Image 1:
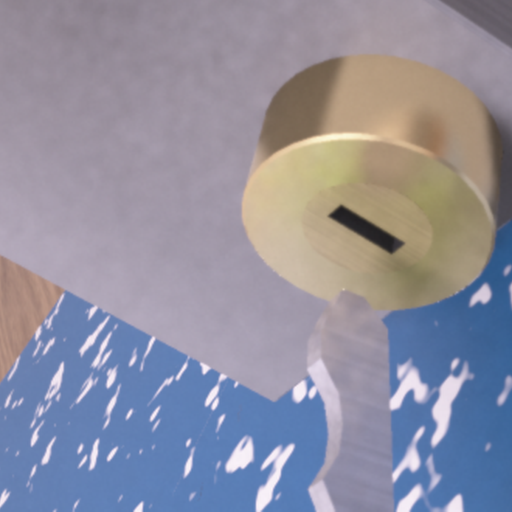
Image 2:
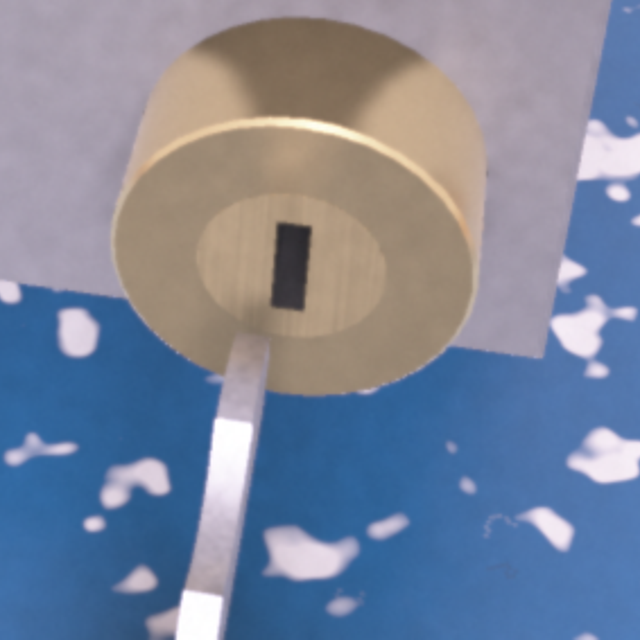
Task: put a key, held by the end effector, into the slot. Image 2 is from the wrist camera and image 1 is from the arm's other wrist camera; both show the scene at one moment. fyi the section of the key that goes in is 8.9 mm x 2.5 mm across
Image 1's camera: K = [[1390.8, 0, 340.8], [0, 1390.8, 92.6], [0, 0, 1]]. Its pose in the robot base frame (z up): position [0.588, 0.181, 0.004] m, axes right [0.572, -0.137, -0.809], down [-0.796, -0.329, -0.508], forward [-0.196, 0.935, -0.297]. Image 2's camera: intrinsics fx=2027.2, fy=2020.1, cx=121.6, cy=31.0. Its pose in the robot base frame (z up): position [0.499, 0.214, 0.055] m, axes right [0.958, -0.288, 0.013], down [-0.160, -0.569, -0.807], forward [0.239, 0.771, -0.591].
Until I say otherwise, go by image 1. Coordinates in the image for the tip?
(347, 298)
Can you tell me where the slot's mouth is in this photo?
(366, 229)
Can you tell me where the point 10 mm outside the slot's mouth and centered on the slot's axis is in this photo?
(354, 297)
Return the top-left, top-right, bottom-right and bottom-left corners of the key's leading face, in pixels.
(330, 299), (343, 288), (363, 296), (350, 307)
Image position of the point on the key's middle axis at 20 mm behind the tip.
(349, 467)
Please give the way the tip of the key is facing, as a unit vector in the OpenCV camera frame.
[-0.01, -0.74, 0.67]
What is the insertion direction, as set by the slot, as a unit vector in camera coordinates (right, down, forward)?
[0.15, -0.66, 0.74]
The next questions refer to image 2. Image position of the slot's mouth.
(290, 267)
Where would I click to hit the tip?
(252, 344)
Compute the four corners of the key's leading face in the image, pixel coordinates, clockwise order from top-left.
(236, 332), (269, 337), (268, 357), (235, 352)
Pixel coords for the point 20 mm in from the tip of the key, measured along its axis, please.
(209, 584)
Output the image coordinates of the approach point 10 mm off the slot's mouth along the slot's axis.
(274, 356)
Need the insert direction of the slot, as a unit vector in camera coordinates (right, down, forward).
[0.19, -0.58, 0.79]
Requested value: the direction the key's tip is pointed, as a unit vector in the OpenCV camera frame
[0.19, -0.72, 0.67]
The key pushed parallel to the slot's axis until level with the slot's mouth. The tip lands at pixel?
(268, 264)
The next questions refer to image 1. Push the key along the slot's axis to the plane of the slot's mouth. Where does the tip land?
(358, 237)
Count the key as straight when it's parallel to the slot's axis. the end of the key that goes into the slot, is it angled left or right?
left
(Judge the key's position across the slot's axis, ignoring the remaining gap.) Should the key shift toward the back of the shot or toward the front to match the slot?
Toward the front
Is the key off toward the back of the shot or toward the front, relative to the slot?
Toward the back
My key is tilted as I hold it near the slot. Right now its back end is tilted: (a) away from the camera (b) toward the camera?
a
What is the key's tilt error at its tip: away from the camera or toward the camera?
The tip is off by 5° toward the camera.
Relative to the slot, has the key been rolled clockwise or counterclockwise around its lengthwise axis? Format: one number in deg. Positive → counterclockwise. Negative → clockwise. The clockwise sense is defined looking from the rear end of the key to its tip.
0
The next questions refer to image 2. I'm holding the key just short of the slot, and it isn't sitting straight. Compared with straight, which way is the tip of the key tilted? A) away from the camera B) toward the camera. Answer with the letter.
B
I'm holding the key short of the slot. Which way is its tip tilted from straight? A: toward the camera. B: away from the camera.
A
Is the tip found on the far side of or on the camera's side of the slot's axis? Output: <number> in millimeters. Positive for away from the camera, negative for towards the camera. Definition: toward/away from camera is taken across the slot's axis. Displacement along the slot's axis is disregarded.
0.2
